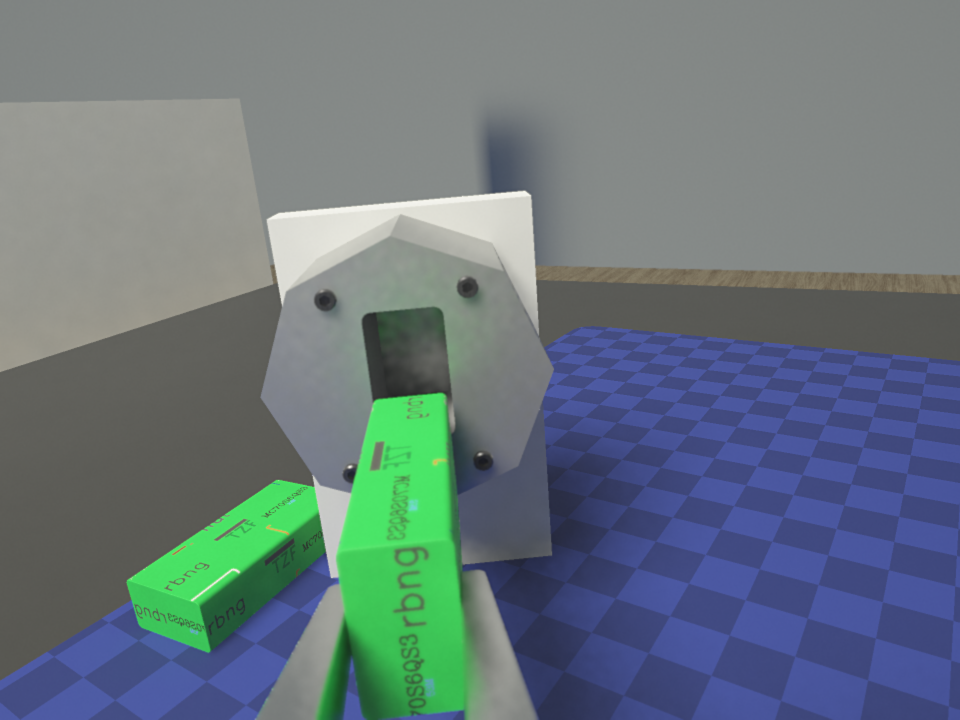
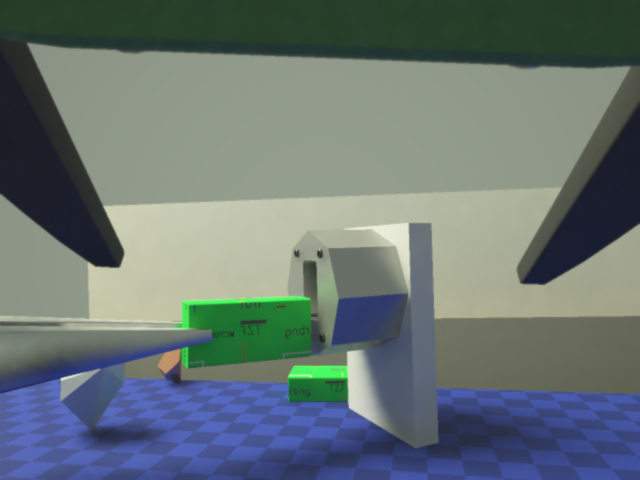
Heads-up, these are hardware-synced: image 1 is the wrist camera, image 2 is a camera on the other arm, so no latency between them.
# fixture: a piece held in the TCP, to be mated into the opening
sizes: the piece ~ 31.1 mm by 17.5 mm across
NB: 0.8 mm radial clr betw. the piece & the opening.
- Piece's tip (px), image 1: (416, 456)
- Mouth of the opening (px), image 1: (409, 376)
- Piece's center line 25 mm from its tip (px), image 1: (413, 507)
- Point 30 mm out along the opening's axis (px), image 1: (403, 427)
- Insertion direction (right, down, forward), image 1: [-0.05, -0.32, 0.95]
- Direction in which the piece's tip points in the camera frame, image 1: [-0.06, -0.28, 0.96]
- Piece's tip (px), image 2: (304, 325)
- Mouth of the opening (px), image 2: (310, 290)
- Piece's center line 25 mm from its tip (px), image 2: (261, 328)
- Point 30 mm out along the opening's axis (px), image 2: (258, 293)
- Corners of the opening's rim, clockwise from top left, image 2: (302, 260), (316, 260), (318, 321), (304, 317)
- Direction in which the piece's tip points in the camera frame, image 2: [0.90, 0.01, 0.43]
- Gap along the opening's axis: 0.004 m
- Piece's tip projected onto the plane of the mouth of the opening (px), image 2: (311, 324)
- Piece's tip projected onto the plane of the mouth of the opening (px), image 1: (417, 449)

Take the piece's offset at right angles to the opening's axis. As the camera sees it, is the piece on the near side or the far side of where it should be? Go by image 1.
the far side

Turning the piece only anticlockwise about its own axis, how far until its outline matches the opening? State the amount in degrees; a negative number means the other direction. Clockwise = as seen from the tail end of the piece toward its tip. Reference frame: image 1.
0

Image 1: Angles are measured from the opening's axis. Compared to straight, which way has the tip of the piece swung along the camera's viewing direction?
Away from the camera

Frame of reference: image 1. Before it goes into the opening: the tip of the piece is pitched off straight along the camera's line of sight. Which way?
Away from the lens

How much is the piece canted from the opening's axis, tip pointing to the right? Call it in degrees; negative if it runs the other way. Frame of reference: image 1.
0

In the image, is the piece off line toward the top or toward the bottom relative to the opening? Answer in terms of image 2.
Toward the bottom

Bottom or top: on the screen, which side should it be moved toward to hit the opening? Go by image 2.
top
